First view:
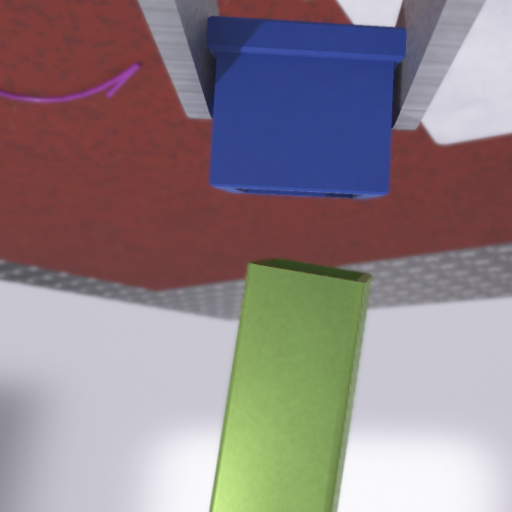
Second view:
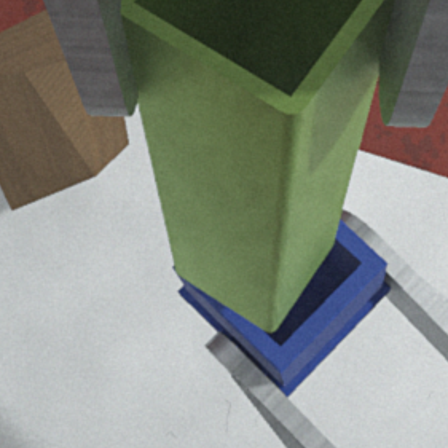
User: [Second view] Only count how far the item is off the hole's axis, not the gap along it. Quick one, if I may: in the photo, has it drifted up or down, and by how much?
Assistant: Down, 1.4 mm
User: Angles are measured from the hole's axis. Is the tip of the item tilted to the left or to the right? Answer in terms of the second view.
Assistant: The tip is tilted to the left.
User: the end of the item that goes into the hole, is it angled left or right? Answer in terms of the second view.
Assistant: left
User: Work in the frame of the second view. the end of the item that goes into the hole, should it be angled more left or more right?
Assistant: right
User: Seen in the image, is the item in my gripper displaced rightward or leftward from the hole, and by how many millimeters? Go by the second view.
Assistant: Leftward, 3.6 mm
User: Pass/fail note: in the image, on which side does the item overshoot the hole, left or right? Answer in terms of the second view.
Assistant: Left
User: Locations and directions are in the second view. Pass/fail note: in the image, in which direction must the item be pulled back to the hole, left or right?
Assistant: Right
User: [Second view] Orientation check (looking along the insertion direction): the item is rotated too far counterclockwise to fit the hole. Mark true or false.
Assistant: True
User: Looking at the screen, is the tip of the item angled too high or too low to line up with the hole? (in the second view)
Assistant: Too low
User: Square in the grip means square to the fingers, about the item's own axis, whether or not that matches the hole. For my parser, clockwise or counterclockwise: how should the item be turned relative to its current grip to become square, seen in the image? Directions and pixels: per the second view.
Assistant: counterclockwise
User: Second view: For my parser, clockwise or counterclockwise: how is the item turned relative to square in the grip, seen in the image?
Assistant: clockwise
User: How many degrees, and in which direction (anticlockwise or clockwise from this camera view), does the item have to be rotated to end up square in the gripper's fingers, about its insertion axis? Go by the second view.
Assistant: 32°, anticlockwise
